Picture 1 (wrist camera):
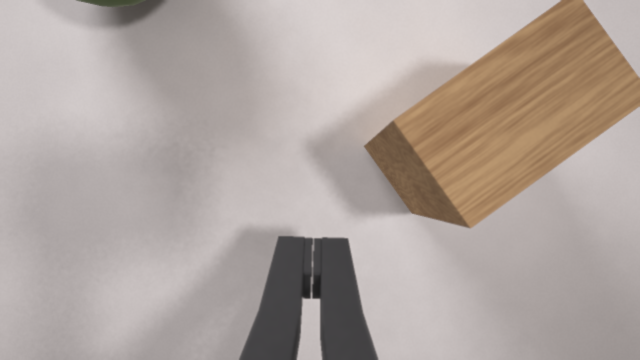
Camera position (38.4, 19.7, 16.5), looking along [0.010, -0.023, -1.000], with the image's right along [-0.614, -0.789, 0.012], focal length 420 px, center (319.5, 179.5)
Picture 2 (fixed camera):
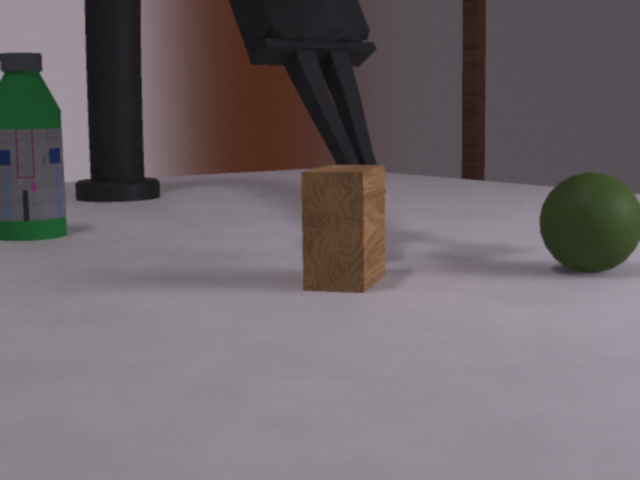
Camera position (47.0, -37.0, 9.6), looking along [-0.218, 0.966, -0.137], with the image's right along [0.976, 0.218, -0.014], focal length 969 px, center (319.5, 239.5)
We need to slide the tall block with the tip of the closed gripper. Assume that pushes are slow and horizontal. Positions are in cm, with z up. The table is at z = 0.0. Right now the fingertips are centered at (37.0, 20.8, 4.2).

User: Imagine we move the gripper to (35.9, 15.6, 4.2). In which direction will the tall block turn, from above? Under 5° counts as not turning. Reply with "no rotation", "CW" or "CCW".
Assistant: CCW

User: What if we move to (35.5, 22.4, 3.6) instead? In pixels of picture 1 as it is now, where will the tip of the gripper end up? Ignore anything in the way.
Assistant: (301, 320)

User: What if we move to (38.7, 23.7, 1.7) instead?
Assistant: (219, 252)
